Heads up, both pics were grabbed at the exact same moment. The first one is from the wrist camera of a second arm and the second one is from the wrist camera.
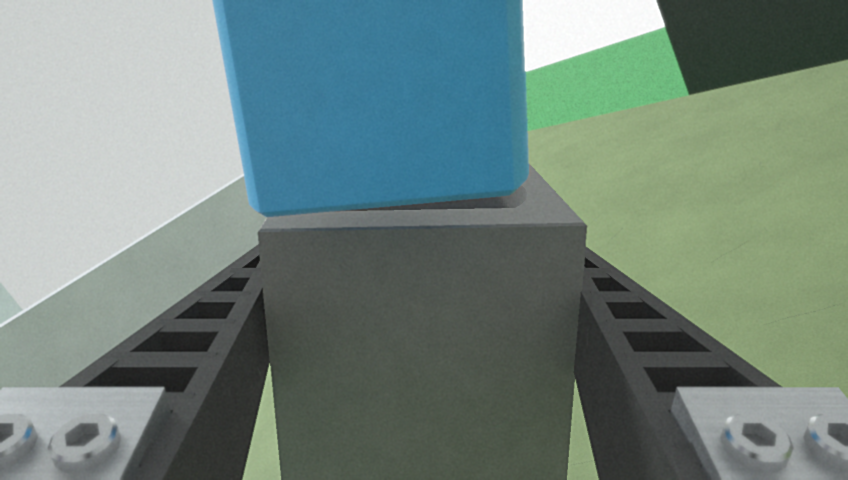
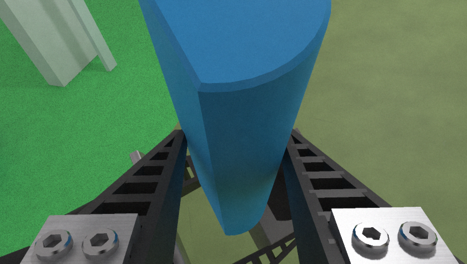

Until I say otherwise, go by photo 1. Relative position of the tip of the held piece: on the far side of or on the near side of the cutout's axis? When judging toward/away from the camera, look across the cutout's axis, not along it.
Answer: Near side

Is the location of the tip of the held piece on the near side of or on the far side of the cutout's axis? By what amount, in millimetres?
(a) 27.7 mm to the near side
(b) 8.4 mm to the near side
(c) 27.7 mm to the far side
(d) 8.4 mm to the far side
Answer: a

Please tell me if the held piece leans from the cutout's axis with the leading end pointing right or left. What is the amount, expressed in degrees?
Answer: Right, 4.5 degrees

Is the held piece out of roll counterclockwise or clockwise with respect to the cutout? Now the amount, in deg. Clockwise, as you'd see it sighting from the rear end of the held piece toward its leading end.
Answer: Clockwise, 1.0 degrees

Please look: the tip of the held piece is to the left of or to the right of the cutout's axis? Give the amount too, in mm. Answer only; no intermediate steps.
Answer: Left, 3.9 mm

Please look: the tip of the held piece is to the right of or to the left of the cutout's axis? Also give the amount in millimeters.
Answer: Left, 3.9 mm
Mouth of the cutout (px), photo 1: (416, 191)
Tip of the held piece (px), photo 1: (389, 186)
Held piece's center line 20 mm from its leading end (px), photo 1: (372, 19)
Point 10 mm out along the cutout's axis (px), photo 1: (416, 132)
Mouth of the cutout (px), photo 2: (280, 184)
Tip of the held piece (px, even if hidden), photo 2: (230, 199)
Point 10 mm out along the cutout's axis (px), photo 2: (283, 179)
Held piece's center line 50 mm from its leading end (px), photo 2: (228, 166)
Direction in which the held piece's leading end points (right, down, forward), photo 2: [0.01, 0.42, 0.91]
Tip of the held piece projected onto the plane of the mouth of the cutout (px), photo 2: (230, 202)
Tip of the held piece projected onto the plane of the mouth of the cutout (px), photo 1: (391, 245)

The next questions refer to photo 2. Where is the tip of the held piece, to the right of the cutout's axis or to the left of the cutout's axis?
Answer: Left

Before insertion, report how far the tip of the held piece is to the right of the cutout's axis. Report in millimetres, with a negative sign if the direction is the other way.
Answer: -26.4
